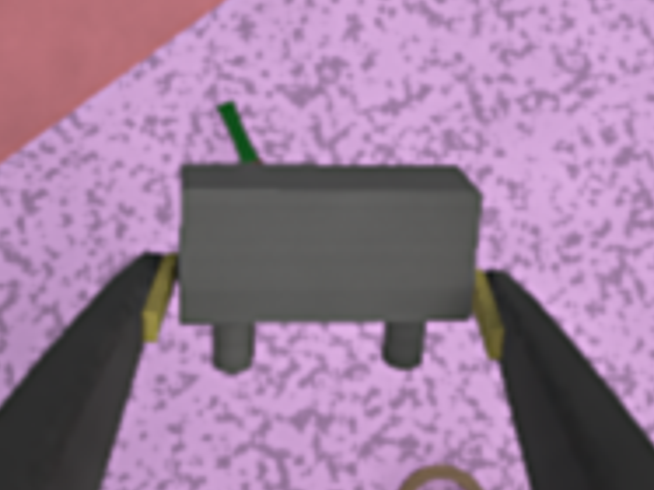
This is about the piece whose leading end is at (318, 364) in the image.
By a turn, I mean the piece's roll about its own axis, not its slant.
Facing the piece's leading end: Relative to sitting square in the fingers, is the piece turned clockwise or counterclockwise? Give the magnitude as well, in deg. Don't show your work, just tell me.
Clockwise, 8.2 degrees
